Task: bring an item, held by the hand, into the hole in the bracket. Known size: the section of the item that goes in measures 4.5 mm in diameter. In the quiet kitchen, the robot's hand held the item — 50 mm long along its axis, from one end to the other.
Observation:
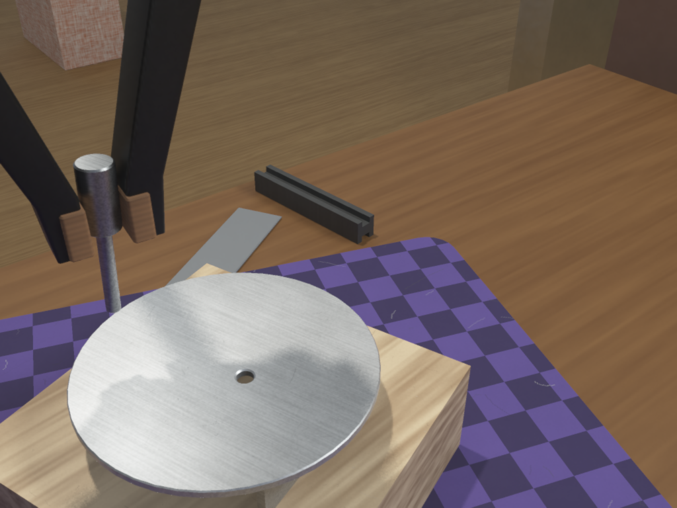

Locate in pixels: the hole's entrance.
x=244, y=376

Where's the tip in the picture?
x=113, y=309

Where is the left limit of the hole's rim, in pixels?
x=235, y=377

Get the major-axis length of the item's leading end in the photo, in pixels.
12 px

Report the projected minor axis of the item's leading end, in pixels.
7 px

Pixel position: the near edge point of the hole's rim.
x=246, y=382

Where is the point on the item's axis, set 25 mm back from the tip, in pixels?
x=104, y=240

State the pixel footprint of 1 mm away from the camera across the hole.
2.2

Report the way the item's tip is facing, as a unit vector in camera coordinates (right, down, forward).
[-0.06, 0.84, 0.54]

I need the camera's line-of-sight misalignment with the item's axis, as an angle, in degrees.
53°

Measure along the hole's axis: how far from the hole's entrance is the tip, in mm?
24.6 mm

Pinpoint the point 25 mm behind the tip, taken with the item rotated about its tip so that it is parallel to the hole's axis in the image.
x=99, y=241

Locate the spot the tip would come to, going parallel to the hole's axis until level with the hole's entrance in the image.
x=126, y=368

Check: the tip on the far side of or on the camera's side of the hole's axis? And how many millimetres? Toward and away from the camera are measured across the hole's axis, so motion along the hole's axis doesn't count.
Far side, 13.5 mm

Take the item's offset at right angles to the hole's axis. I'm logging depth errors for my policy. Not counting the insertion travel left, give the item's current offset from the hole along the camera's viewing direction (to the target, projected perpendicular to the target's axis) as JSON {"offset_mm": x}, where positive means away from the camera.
{"offset_mm": 13.5}

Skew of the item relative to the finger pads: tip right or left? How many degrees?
Left, 4°

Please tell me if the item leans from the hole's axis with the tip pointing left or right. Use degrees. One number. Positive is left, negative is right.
+4

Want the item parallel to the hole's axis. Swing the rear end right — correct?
No

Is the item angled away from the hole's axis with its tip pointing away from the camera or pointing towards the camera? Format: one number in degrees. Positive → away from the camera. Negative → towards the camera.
-1

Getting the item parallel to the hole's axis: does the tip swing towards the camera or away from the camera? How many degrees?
Away, 1°

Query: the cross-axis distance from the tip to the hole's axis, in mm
38.8 mm
